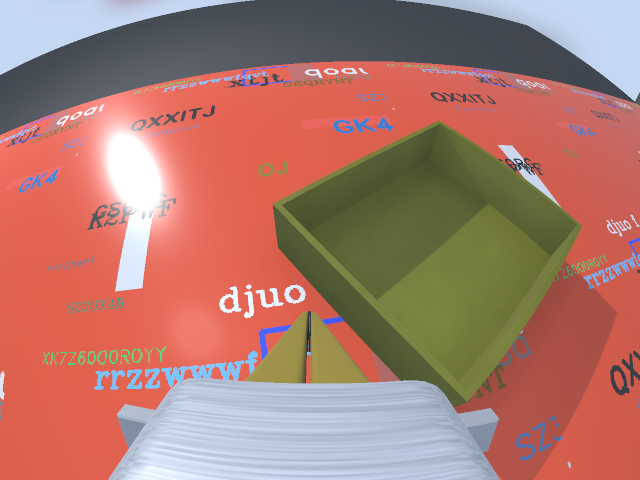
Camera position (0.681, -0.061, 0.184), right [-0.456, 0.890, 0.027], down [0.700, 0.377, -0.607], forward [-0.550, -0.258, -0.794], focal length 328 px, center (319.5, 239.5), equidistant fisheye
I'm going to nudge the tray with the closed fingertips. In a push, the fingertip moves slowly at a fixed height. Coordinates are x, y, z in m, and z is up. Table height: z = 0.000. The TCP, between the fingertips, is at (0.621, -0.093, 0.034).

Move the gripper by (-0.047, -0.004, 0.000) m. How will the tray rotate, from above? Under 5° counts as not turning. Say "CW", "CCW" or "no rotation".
CW
